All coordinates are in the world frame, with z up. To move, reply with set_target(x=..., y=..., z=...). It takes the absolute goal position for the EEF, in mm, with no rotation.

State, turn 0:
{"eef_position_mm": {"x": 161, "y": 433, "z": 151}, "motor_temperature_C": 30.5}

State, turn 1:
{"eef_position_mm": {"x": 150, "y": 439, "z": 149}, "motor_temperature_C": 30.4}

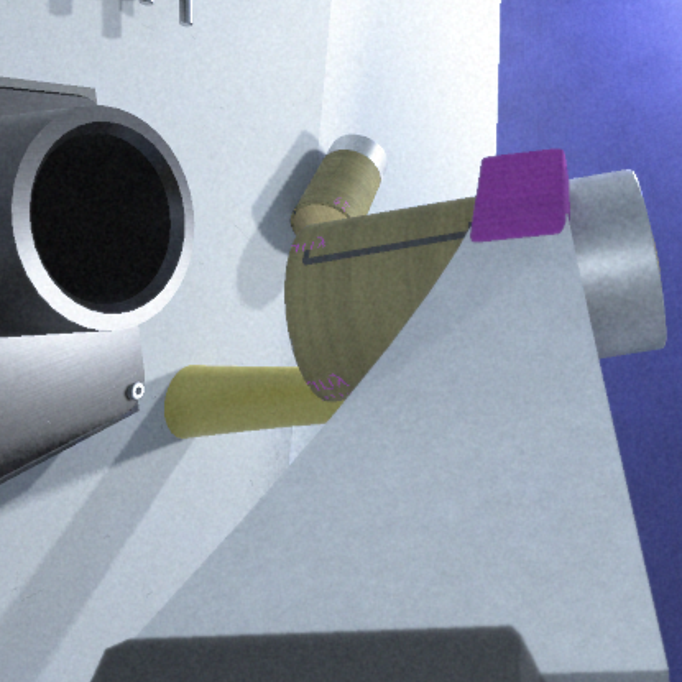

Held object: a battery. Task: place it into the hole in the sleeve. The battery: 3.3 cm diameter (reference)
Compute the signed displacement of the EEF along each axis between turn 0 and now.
{"x": -11, "y": 6, "z": -2}

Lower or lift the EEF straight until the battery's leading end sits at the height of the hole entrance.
set_target(x=150, y=439, z=108)

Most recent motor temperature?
30.4 C
